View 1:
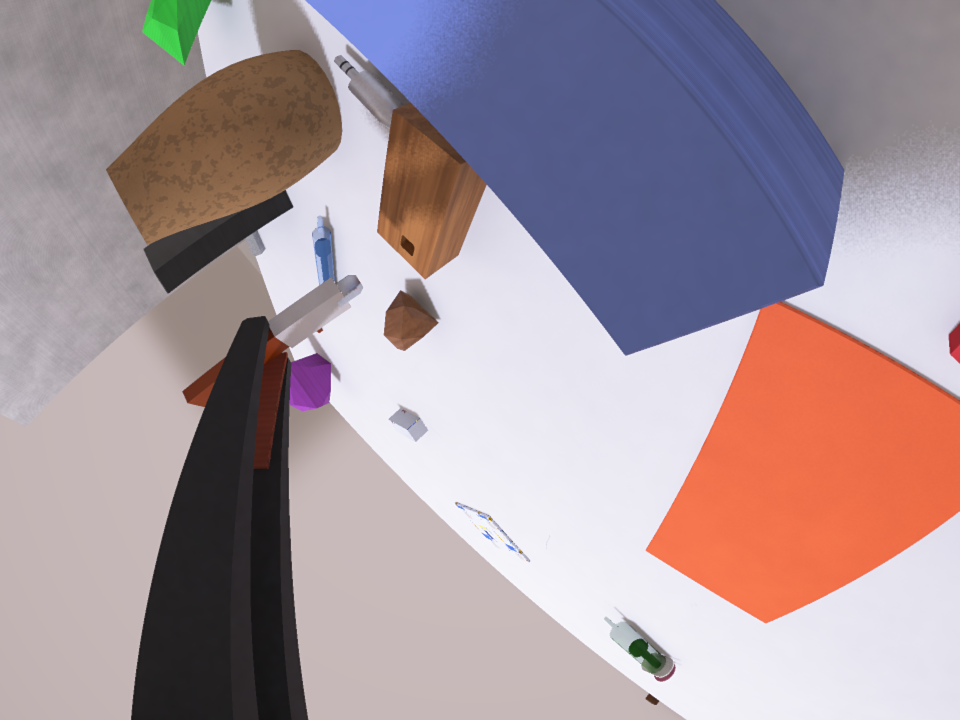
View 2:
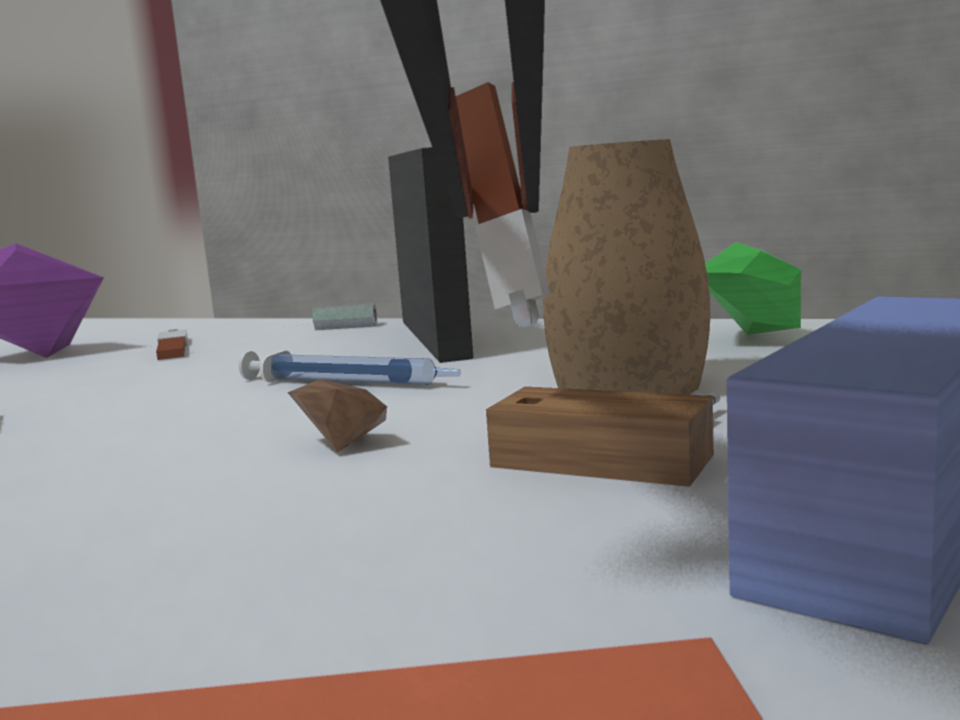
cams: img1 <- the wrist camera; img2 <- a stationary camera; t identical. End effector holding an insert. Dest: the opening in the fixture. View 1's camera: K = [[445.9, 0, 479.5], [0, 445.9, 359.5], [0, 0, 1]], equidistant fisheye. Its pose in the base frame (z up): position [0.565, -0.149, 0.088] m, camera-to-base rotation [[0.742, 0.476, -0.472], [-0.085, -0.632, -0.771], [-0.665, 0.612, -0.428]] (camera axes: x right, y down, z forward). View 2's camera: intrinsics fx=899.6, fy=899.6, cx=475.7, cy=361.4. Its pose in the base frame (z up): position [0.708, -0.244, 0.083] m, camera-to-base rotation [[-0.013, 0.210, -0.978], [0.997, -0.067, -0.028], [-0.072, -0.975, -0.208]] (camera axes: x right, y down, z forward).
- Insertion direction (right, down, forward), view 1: [0.67, -0.61, 0.43]
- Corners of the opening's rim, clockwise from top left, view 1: (402, 233), (415, 246), (412, 257), (400, 245)
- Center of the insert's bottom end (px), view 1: (359, 281)
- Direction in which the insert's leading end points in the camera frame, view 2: [0.23, 0.97, -0.07]
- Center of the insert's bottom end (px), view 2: (528, 325)
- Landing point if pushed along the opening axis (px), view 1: (410, 245)
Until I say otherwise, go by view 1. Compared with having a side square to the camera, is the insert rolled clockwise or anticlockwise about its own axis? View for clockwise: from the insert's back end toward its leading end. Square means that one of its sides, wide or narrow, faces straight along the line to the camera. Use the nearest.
Anticlockwise
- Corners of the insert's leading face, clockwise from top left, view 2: (519, 327), (531, 323), (537, 323), (525, 327)
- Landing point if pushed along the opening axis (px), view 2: (532, 402)
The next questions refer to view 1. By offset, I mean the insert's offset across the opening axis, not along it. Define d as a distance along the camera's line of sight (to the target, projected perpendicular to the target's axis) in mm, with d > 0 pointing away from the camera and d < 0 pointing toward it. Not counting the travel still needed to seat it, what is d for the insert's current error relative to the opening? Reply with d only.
-2.0
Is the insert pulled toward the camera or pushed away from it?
pulled
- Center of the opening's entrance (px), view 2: (529, 400)
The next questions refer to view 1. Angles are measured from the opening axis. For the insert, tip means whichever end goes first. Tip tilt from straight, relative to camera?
18° toward the camera.
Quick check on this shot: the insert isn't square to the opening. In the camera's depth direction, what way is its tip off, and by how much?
Toward the camera, 18°
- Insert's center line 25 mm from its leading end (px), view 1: (295, 324)
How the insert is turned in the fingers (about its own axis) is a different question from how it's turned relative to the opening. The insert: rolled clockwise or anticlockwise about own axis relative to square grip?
Clockwise
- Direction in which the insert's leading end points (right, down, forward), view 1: [0.81, -0.56, 0.15]
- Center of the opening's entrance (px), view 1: (407, 245)
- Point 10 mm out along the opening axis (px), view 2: (527, 366)
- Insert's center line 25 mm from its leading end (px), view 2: (507, 239)
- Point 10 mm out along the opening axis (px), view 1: (385, 260)
